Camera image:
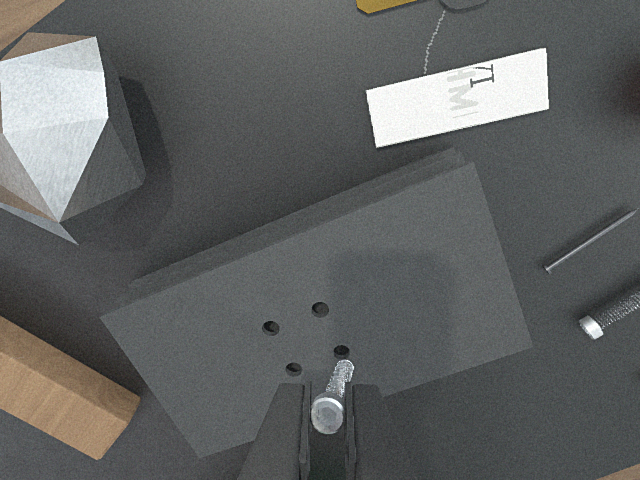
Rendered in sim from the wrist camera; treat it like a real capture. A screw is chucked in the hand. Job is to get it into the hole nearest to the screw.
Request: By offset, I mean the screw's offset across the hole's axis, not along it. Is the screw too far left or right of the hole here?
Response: right
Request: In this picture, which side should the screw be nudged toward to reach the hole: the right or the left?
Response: It should be nudged toward the left.
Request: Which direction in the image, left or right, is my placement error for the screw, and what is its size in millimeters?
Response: Right, 1.0 mm
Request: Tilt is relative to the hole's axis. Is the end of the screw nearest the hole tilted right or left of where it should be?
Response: right
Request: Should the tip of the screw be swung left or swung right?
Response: It should be swung left.
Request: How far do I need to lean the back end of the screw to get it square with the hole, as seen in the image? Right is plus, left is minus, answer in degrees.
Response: 7°
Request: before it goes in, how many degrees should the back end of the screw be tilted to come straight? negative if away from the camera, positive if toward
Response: -20°
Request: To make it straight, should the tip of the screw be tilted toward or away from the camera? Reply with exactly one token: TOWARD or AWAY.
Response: TOWARD
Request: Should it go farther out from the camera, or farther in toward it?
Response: Farther out from the camera, 3.7 mm.
